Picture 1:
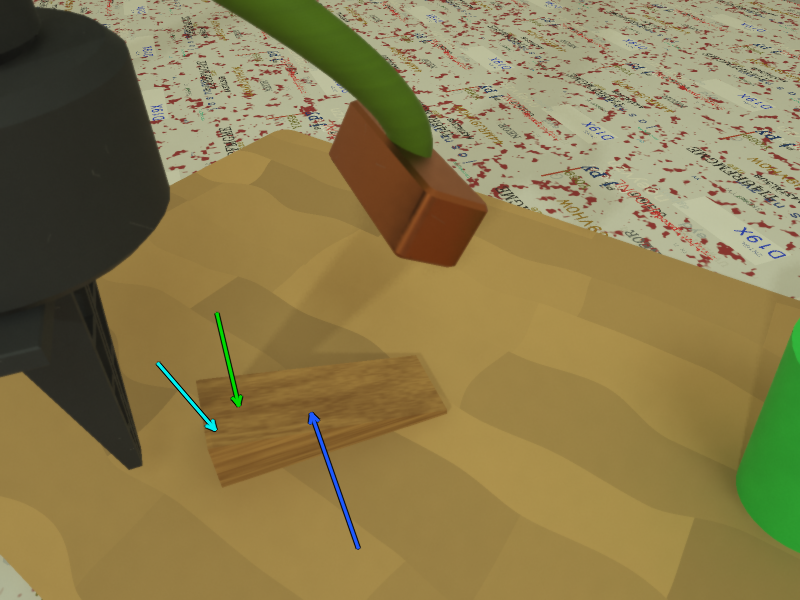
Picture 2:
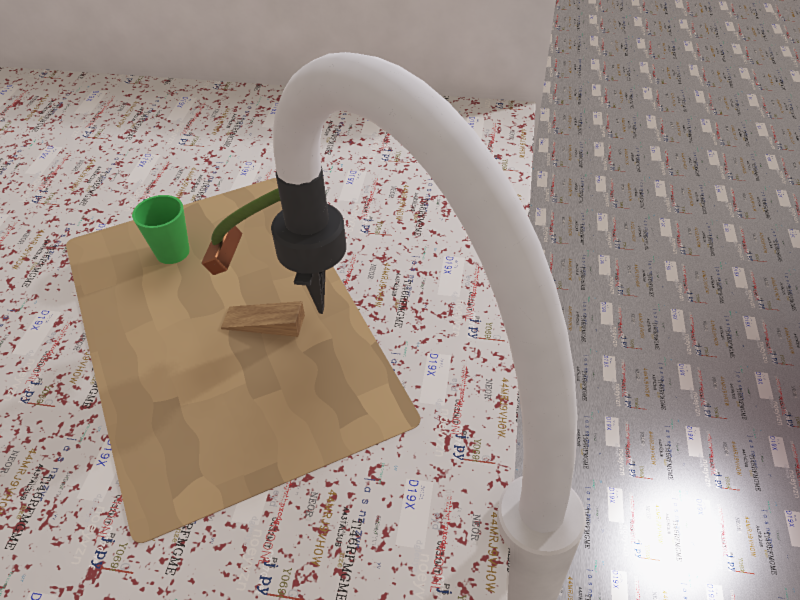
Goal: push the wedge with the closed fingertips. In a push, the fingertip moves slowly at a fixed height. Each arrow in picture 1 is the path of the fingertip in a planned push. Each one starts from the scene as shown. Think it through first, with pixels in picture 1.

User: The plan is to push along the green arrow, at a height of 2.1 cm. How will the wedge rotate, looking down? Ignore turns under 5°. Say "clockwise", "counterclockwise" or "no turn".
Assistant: Center of mass: [297, 413]
Path: [217, 313] to [238, 405]
Looking along the push, its line passes 2.3 cm right of the center of mass.
Pushing on the right turns it counterclockwise.
Answer: counterclockwise

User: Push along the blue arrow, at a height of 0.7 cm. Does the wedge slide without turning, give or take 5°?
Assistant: Center of mass: [297, 413]
Path: [358, 547] to [311, 414]
Looking along the push, its line passes 0.6 cm right of the center of mass.
Pushing on the right turns it counterclockwise.
Answer: No
